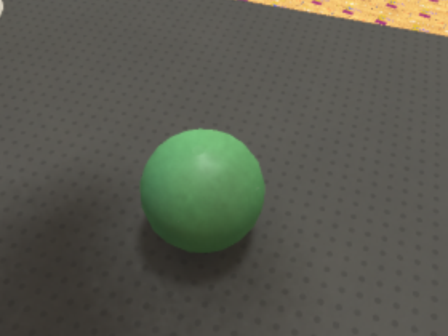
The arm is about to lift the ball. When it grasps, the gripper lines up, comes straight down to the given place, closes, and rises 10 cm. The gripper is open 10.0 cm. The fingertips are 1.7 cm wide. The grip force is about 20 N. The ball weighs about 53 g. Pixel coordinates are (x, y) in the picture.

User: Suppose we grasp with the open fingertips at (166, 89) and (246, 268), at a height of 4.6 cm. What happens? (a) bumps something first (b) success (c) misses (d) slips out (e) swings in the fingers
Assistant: d
